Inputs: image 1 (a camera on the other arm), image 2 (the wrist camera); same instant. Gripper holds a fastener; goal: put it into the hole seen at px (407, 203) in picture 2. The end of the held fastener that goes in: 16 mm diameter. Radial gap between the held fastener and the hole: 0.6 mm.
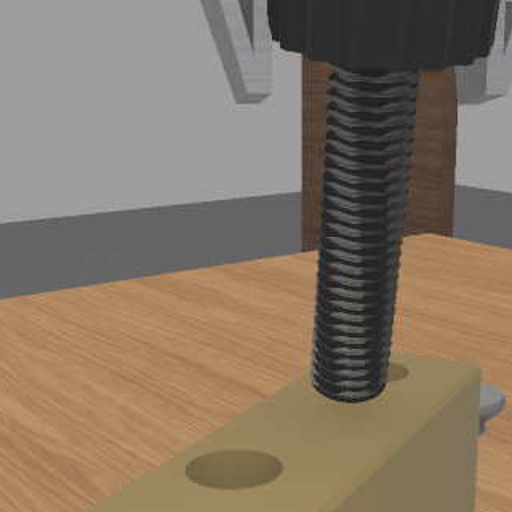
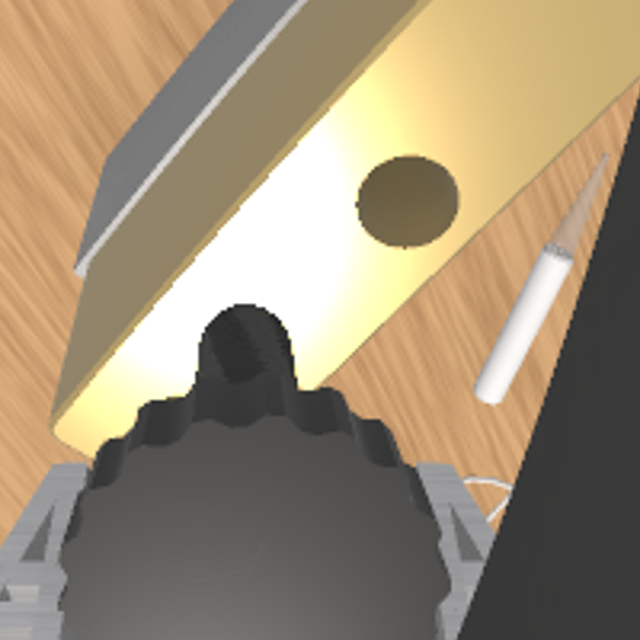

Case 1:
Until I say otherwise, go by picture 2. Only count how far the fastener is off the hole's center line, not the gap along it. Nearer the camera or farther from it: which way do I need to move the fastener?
Nearer the camera.
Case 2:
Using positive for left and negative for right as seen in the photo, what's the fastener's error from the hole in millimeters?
+30.2 mm
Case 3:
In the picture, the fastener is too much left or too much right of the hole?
Too much left
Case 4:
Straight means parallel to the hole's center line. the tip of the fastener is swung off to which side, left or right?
left
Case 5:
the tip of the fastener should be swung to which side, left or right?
right
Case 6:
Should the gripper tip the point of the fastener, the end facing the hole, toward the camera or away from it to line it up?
Toward the camera
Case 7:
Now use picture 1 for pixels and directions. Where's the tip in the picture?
(348, 381)
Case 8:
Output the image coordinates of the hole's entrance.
(234, 468)
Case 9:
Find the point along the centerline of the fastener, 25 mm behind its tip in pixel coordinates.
(357, 275)
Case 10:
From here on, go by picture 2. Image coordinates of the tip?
(245, 346)
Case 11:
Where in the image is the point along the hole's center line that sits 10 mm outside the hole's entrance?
(416, 230)
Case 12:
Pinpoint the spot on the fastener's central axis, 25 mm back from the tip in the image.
(246, 395)
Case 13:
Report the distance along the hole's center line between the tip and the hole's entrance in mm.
6.1 mm
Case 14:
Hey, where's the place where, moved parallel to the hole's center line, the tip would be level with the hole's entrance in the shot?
(245, 326)
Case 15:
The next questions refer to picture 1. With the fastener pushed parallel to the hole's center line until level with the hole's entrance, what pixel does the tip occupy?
(347, 409)
